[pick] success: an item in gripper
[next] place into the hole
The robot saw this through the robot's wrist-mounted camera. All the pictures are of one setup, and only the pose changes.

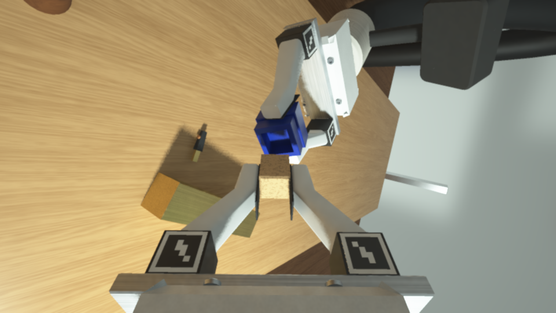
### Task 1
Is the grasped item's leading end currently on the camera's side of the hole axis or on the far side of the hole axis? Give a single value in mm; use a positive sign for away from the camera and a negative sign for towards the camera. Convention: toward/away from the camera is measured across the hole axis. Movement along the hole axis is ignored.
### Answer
4.6
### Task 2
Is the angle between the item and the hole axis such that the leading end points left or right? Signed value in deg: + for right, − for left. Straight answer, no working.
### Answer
-11
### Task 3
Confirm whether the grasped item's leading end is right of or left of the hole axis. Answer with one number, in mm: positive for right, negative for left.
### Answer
2.8
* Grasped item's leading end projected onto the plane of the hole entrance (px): (279, 150)
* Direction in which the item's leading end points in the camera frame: [0.00, -0.59, 0.81]

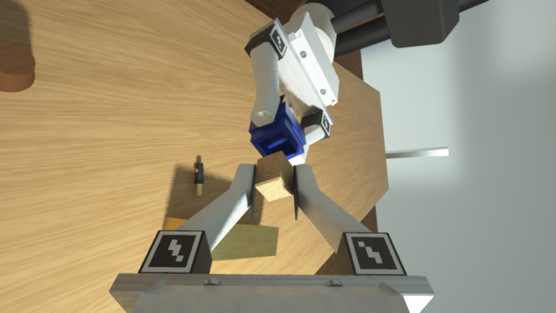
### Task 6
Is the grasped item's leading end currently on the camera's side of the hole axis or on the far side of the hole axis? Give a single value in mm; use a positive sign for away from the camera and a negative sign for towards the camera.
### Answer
5.0
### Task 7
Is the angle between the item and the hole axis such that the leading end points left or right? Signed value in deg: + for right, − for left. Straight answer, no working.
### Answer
2
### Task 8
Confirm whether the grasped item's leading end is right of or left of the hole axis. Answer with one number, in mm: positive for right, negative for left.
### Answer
-0.6
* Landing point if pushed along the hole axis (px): (276, 154)
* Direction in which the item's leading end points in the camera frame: [0.06, -0.70, 0.72]

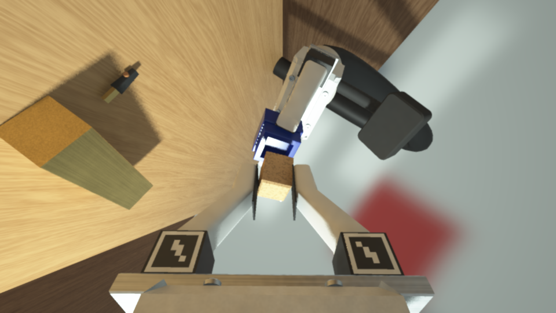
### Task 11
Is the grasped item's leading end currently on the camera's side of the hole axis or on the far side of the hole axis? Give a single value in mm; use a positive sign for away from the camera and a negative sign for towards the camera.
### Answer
-2.2
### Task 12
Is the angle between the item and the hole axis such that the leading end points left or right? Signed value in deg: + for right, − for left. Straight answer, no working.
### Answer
4
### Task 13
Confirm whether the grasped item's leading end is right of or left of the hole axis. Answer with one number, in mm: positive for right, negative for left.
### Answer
0.6
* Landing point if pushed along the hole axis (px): (277, 148)
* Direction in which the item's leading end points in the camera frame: [0.09, -0.76, 0.65]

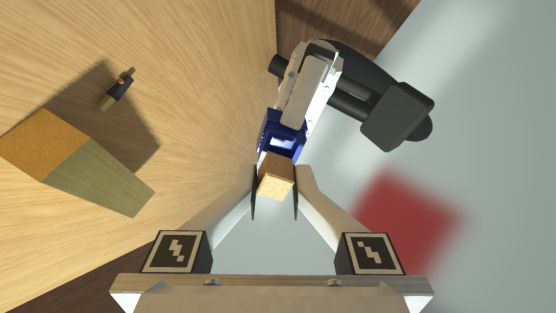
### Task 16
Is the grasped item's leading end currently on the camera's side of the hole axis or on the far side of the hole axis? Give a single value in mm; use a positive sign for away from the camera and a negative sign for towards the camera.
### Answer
2.0
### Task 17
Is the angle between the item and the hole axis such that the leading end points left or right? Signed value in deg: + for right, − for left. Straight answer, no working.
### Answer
1
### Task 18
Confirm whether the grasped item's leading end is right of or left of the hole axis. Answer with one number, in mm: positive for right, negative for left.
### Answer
-4.2
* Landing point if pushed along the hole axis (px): (274, 153)
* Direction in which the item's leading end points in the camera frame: [0.00, -0.59, 0.81]

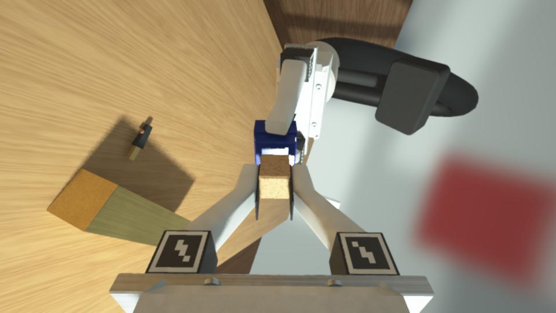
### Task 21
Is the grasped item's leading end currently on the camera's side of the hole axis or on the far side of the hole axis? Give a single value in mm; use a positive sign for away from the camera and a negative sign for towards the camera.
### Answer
0.0
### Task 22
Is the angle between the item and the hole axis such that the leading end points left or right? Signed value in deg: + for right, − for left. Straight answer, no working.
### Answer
0
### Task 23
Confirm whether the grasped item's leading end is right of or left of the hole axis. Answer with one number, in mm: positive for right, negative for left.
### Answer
0.0
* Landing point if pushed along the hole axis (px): (275, 159)
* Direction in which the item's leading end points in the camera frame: [0.00, -0.59, 0.81]

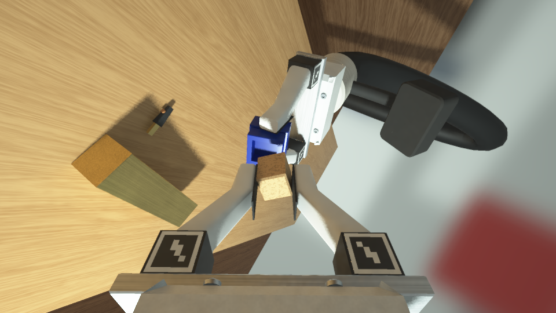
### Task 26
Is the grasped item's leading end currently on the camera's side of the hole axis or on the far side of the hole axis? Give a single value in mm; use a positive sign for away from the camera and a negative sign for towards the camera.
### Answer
-7.3
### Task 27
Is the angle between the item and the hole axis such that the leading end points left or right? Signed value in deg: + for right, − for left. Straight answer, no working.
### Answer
-10
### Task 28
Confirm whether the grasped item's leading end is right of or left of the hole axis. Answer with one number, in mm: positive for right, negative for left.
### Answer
8.7
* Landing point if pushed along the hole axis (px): (279, 149)
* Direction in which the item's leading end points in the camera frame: [0.00, -0.59, 0.81]

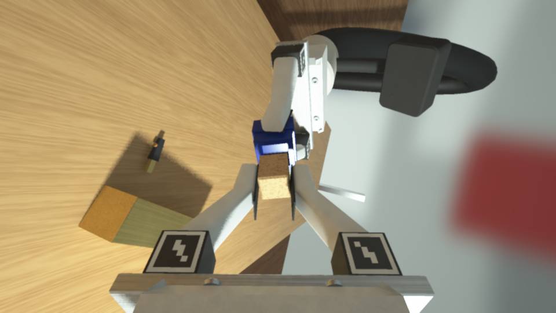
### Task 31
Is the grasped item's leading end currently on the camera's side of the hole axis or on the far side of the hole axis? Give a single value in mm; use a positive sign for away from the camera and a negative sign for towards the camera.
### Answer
-0.4
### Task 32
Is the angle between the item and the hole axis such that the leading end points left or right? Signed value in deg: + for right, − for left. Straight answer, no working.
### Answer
0
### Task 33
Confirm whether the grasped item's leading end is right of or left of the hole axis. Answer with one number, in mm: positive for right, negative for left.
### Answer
-0.1
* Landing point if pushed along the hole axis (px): (275, 155)
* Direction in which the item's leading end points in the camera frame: [0.00, -0.58, 0.81]

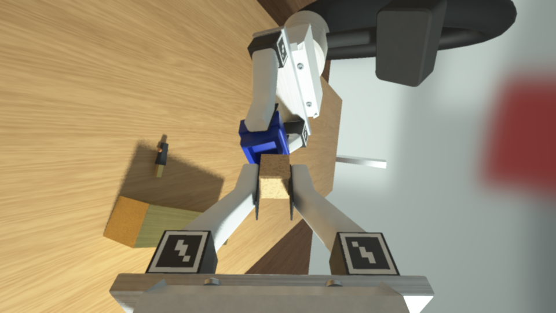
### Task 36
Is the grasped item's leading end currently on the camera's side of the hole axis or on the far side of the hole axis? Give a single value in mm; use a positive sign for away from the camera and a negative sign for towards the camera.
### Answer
-0.8
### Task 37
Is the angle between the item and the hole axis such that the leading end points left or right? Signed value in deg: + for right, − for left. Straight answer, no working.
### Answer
1
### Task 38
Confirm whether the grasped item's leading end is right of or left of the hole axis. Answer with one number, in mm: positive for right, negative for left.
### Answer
6.1
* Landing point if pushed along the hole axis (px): (274, 153)
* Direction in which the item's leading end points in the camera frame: [0.00, -0.59, 0.81]
